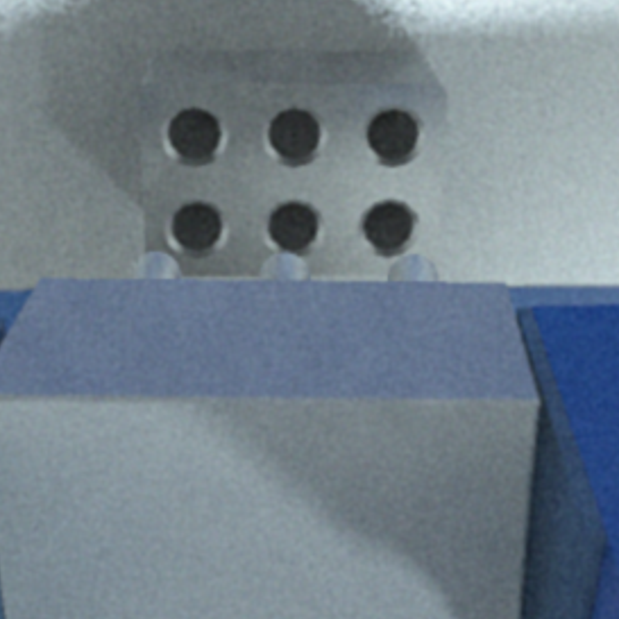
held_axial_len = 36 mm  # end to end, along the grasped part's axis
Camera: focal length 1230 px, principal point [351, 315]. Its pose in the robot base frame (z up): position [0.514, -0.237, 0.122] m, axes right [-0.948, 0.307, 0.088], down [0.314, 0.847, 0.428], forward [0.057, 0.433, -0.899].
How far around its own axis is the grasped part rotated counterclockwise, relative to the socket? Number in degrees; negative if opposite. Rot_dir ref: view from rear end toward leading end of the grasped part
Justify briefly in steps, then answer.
Across its leading end, its midline runs from [142, 332] to [428, 335]
Matched to the socket, that would run from [142, 329] to [428, 337]
So it's rolled about 1° counterclockwise
Final answer: 1
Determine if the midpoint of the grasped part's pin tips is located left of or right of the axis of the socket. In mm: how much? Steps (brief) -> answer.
Leading end at [285, 333], socket at [294, 183]
Gap along the axis ≈ 37.7 mm
Pushed straight in, it lands at [273, 198]
Its miss has a component of 22.4 px left
Scale that way ≈ 8.14 px/mm
Offset = 22.4 / 8.14 = 2.8 mm
Final answer: 2.8 mm left
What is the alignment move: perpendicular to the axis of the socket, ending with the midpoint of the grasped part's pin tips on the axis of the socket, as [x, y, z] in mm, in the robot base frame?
[-3.1, -1.0, 0.0]
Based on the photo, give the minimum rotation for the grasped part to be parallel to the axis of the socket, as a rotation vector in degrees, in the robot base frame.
[-2, -5, 0]
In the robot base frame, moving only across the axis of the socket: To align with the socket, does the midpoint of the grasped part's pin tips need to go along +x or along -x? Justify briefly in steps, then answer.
Move right ≈ 2.7 mm, along [-0.97, 0.23, 0.00]
Move farther from the camera ≈ -1.7 mm, along [0.23, 0.97, 0.00]
x: 2.7 × -0.97 + -1.7 × 0.23 = -3.0 mm
Final answer: -x
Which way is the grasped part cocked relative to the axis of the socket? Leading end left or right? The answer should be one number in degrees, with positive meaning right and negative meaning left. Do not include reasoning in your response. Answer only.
5
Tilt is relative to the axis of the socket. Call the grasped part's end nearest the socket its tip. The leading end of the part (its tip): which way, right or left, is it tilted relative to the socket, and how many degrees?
Right, 5°
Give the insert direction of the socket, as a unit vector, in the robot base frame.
[0.00, 0.00, -1.00]
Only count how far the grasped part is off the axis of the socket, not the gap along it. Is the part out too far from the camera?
Yes
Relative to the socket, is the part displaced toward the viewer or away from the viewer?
Away from the viewer
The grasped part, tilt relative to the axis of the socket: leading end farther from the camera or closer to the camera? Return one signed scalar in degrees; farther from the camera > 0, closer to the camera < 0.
1
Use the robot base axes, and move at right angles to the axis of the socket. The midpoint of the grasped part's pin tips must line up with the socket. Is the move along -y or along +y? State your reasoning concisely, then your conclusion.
Move right ≈ 2.7 mm, along [-0.97, 0.23, 0.00]
Move farther from the camera ≈ -1.7 mm, along [0.23, 0.97, 0.00]
y: 2.7 × 0.23 + -1.7 × 0.97 = -1.0 mm
Final answer: -y
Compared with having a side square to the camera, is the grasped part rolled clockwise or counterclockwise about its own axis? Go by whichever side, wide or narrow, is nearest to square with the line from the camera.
counterclockwise
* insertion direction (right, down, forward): [-0.09, -0.43, 0.90]
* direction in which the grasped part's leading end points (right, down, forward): [0.00, -0.42, 0.91]
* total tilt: 5°
